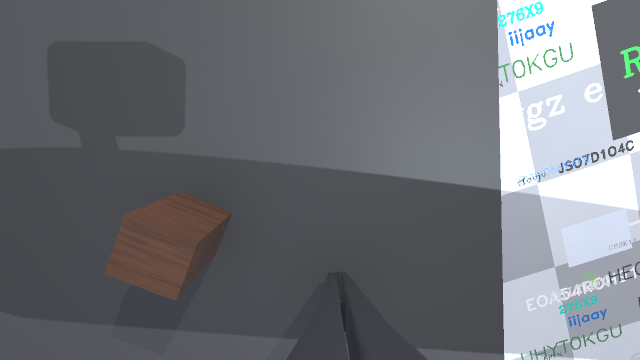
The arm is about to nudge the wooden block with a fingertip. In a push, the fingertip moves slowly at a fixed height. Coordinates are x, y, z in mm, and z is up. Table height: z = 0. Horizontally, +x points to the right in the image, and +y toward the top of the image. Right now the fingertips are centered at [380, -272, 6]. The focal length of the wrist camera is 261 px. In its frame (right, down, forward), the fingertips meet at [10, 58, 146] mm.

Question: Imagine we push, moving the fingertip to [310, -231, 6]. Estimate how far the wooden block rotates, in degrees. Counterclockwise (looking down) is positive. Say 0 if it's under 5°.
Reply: 25
